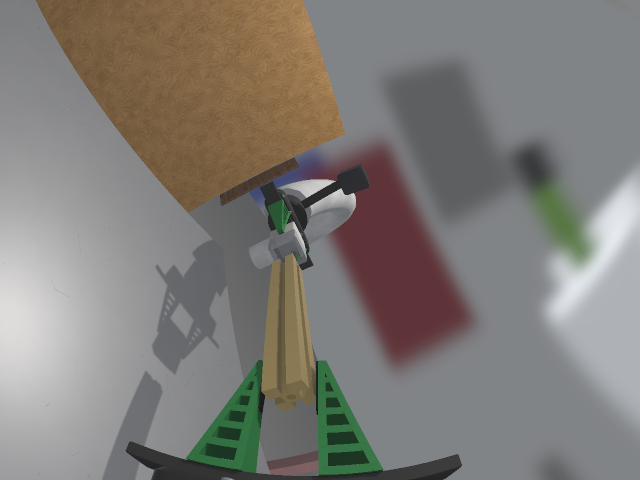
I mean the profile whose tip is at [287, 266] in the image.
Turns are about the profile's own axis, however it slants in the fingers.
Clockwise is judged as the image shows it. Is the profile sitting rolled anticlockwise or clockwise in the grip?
anticlockwise
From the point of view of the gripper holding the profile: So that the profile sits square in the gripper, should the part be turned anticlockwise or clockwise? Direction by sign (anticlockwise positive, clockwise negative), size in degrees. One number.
-21
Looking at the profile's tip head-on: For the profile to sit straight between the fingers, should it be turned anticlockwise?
yes
